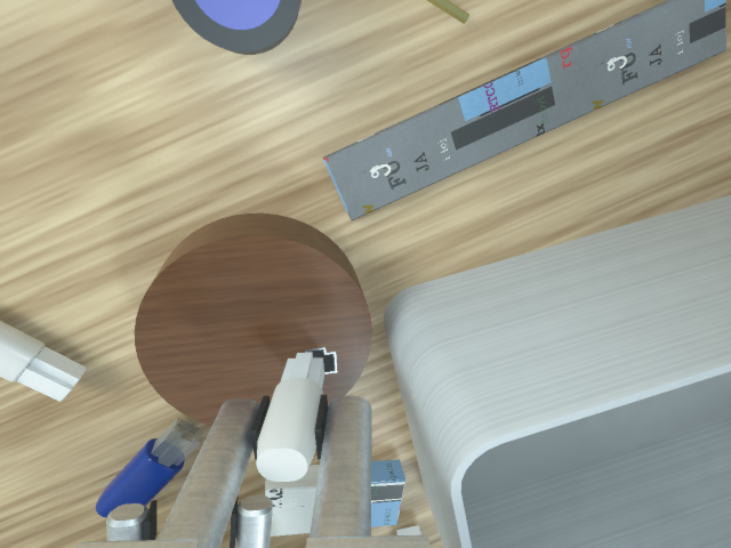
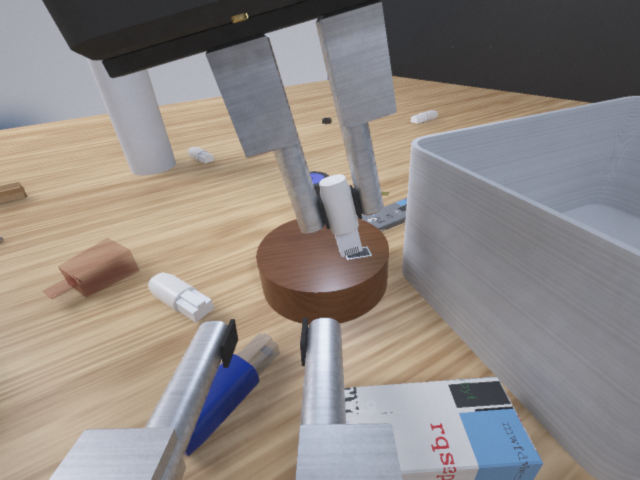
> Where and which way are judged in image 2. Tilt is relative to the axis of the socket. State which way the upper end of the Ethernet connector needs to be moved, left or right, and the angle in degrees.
Right, 11 degrees
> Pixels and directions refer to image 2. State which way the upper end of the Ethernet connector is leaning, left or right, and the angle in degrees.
Left, 11 degrees
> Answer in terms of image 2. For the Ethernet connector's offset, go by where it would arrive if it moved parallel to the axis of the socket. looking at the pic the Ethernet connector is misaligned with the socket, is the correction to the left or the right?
to the right
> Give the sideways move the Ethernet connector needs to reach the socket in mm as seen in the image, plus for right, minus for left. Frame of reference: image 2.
+4 mm
